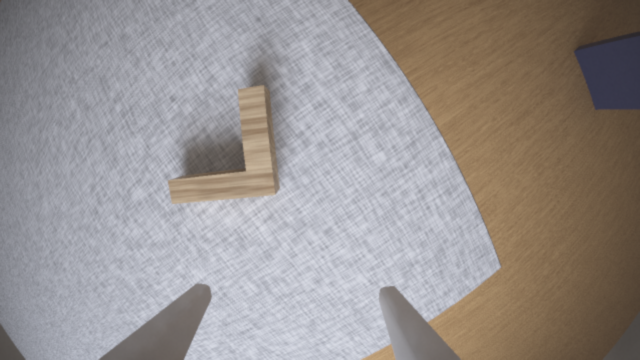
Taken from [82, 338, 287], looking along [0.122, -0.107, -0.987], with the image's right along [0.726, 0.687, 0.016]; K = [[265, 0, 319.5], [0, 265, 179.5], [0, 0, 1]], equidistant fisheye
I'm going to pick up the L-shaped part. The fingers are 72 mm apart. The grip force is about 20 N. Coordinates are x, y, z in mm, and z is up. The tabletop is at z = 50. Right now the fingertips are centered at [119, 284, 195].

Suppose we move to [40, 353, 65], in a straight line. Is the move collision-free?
No

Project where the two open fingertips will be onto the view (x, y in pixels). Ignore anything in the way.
[250, 91] and [335, 89]
